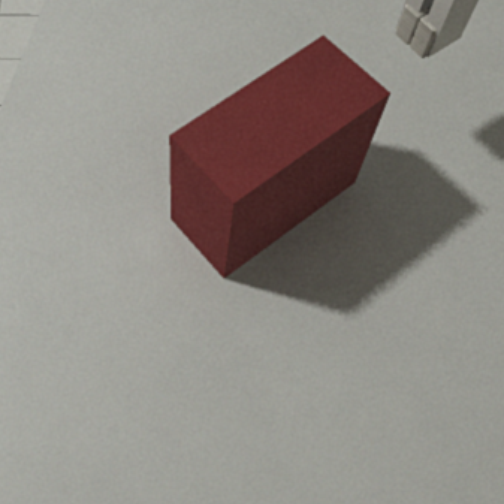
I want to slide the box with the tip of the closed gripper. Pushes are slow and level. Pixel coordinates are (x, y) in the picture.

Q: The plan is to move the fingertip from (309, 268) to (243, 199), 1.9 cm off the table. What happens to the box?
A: It slides, and turns clockwise by about 25° (seen from above).
